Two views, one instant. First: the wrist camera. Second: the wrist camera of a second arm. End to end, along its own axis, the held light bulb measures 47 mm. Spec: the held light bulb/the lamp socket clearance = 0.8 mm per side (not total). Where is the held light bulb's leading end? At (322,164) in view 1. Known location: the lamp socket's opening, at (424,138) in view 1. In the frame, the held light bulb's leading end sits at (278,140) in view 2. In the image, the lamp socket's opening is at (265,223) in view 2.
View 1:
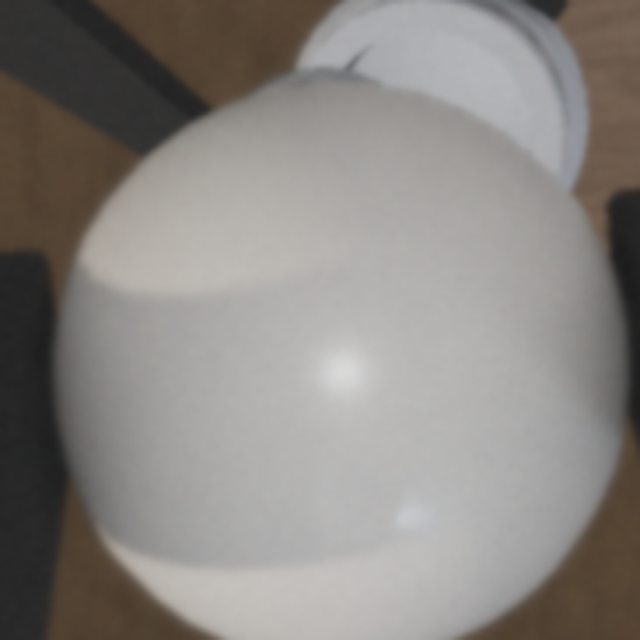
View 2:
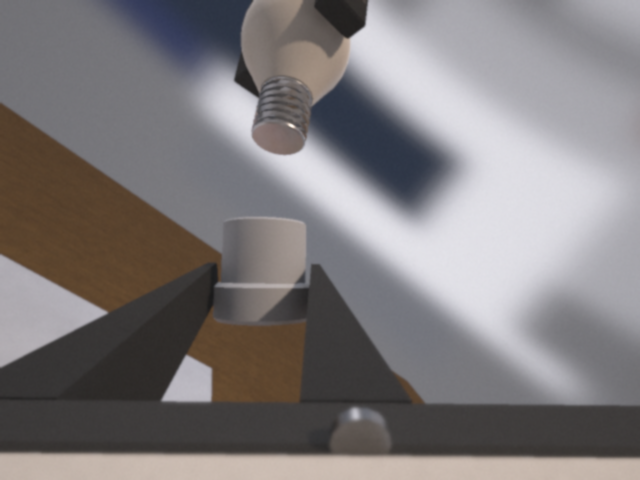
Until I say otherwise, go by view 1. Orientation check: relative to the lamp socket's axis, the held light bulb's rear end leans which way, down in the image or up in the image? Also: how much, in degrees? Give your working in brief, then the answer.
Leading end at (322,164)
30 mm back along its center line: (341,356)
If it were straight, that would be at (263,221)
The difference has a component of 138.2 px down in the image
At about 18.86 px/mm, that's 138.2 / 18.86 = 7.3 mm
Its rear end leans asin(7.3 / 30) = 14° that way, so its leading end points up in the image
Answer: down, 14°

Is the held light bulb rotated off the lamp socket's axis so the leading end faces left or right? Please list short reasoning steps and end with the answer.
Leading end at (322,164)
30 mm back along its center line: (341,356)
If it were straight, that would be at (263,221)
The difference has a component of 74.5 px right
At about 18.97 px/mm, that's 74.5 / 18.97 = 3.9 mm
Its rear end leans asin(3.9 / 30) = 7° that way, so its leading end points left
Answer: left

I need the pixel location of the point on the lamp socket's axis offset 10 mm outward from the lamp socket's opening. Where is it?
(415,151)

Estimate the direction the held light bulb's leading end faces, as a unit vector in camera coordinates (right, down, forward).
[-0.09, -0.33, 0.94]

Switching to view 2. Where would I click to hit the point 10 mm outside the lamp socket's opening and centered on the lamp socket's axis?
(266,184)

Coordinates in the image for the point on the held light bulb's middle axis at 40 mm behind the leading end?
(300,23)

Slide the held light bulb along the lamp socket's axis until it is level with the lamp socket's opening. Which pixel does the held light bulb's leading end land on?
(276,221)

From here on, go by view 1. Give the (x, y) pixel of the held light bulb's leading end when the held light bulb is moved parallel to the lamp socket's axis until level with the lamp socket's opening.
(351,137)
